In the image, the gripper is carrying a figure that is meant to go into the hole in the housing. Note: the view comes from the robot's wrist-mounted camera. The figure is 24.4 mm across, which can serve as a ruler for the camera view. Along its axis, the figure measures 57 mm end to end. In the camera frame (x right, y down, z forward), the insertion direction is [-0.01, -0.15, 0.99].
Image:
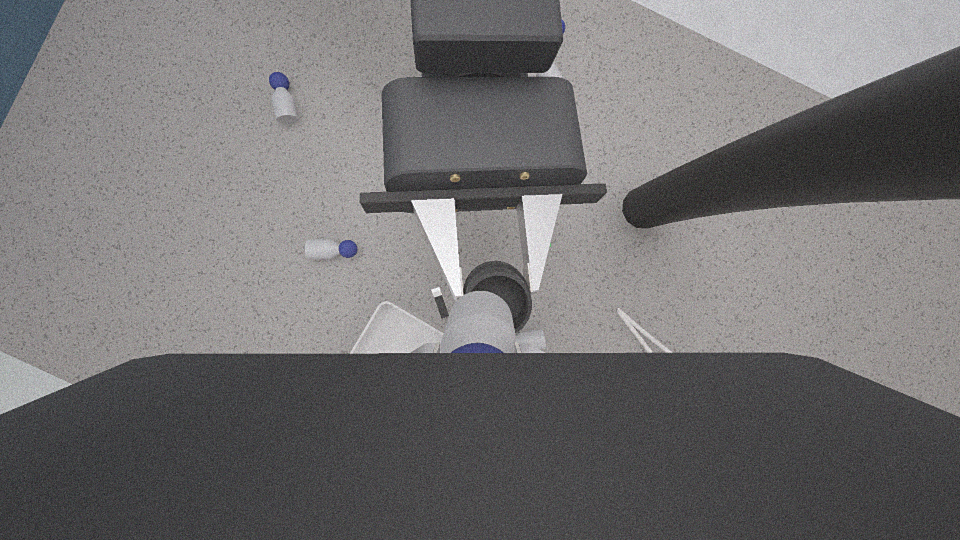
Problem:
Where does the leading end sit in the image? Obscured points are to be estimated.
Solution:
(480,321)
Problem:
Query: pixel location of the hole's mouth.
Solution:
(498,305)
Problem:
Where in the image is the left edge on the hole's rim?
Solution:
(467,305)
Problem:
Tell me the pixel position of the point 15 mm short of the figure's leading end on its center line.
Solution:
(479,336)
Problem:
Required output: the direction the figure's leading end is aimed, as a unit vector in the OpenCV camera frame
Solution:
[0.02, -0.22, 0.97]
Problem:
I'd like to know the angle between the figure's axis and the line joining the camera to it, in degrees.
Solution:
21
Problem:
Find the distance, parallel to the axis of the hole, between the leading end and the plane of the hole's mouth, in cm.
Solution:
Hard to tell when looking along the axis: probably 1.6 to 3.3 cm. A look from the side would settle it.
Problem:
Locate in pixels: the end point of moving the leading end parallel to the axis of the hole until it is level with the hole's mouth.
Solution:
(479,307)
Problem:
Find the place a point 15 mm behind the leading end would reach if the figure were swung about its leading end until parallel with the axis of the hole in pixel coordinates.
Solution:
(480,333)
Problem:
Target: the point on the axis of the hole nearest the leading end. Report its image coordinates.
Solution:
(501,318)
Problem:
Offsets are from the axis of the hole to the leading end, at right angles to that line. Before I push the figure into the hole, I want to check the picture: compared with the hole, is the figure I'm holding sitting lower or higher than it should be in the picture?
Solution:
lower
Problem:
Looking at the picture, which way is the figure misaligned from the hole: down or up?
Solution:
Down
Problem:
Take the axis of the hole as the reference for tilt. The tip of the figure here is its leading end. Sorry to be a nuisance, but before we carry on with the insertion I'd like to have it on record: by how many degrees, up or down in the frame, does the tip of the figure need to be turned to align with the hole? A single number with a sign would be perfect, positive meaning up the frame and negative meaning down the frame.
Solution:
-4°
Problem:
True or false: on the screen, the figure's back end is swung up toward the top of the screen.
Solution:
False
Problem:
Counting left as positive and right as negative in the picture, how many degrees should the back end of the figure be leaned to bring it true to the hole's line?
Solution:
-2°
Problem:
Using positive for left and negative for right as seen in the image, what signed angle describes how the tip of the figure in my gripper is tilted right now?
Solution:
-2°
